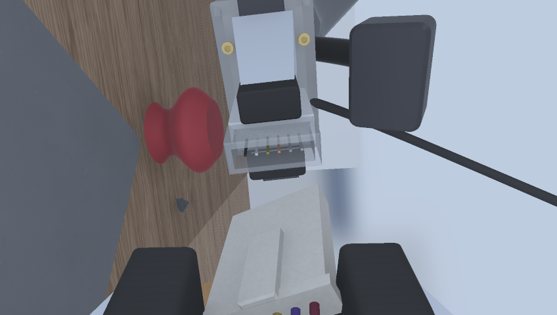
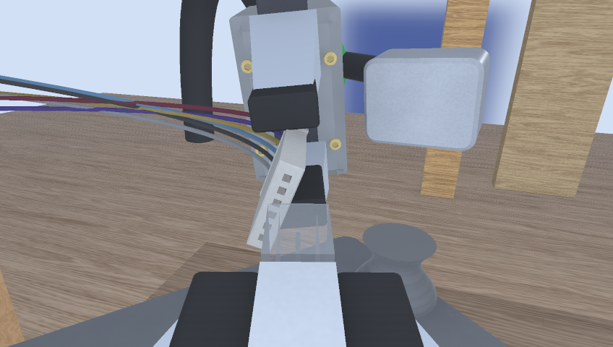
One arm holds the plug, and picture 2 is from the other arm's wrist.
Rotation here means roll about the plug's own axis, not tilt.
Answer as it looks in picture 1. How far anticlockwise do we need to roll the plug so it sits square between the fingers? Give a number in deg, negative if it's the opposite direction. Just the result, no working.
-27
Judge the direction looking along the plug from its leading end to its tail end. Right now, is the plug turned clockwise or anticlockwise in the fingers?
Clockwise
